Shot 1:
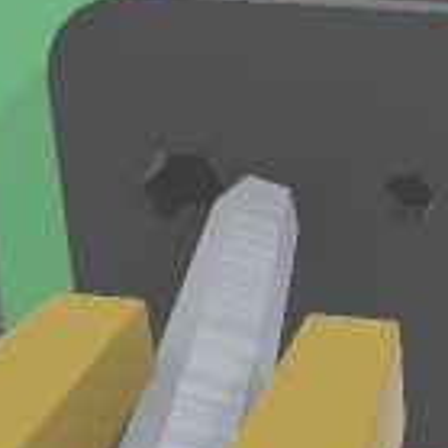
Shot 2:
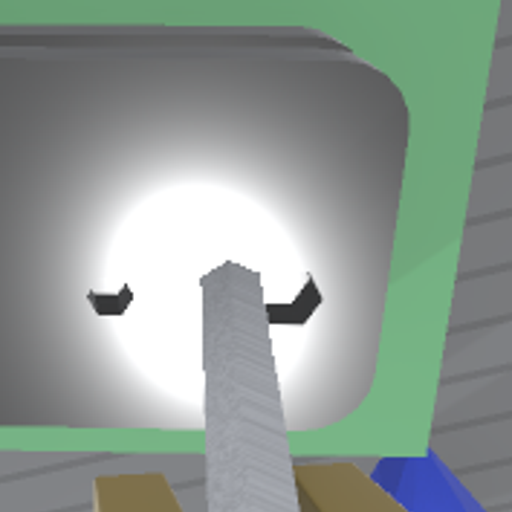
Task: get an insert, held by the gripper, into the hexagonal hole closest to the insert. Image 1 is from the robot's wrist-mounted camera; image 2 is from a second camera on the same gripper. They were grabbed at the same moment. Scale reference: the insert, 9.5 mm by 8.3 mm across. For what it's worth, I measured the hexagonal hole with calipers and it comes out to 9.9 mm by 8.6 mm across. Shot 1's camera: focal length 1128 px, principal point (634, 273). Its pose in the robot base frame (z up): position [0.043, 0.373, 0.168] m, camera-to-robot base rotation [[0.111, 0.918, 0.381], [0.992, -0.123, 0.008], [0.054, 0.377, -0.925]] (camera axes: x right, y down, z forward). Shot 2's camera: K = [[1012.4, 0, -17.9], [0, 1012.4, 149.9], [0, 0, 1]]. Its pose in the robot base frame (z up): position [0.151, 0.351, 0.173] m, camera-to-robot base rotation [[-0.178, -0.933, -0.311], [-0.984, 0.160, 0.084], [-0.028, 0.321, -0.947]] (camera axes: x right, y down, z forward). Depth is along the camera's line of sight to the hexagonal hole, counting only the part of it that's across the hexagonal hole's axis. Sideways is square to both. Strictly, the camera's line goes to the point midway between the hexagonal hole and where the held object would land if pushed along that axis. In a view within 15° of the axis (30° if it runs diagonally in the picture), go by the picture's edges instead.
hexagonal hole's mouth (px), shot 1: (183, 189)
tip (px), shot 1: (257, 214)
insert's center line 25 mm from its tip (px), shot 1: (233, 302)
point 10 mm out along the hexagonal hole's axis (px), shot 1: (154, 218)
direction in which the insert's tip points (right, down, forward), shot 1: [-0.21, -0.38, 0.90]
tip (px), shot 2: (231, 290)
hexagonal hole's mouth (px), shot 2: (288, 299)
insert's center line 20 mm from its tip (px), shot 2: (238, 362)
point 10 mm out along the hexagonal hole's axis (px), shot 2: (307, 333)
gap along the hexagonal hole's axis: 1.5 mm
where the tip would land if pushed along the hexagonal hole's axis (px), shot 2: (229, 285)
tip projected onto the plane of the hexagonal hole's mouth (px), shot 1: (260, 209)
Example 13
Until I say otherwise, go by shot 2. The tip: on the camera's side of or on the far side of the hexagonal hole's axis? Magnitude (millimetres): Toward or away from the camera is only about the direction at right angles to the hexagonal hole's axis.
5.9 mm to the camera's side
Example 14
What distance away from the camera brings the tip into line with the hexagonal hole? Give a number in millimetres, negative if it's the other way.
5.9
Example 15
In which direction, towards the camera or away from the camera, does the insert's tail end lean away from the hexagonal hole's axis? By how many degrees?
5° towards
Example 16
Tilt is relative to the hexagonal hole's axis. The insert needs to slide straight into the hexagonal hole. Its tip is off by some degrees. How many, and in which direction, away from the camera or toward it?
5 degrees, away from the camera.
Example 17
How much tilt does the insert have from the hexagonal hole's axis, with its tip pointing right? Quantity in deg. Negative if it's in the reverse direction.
8
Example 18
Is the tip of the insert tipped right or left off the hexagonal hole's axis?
right
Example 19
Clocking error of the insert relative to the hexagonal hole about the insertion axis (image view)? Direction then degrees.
CW 20 deg
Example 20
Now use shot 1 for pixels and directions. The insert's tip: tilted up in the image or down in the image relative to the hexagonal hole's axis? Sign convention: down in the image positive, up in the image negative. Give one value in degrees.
-1
